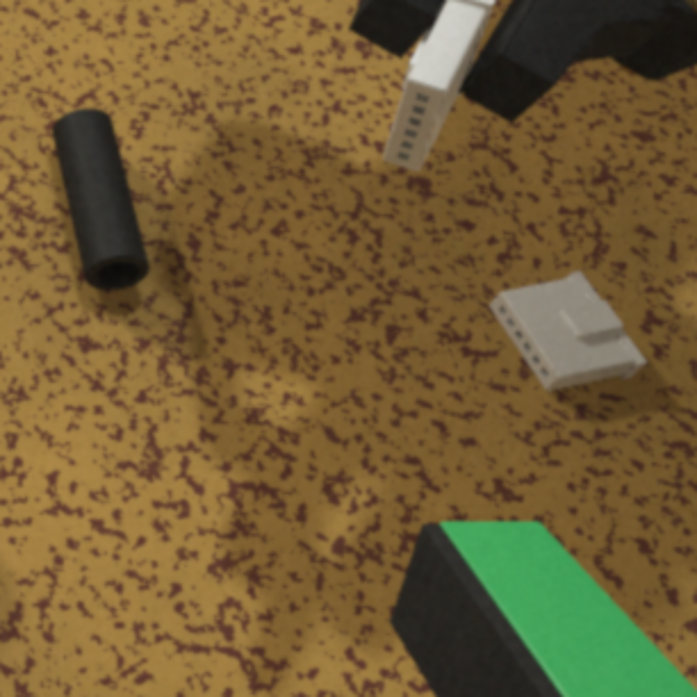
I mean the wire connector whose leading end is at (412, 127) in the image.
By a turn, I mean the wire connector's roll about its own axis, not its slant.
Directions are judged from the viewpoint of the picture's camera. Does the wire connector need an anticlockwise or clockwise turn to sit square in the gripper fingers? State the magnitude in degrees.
17° clockwise

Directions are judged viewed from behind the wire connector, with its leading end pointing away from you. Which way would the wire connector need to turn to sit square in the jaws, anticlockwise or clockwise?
Anticlockwise

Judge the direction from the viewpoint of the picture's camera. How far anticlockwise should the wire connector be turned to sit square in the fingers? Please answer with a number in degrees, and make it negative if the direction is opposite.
-17
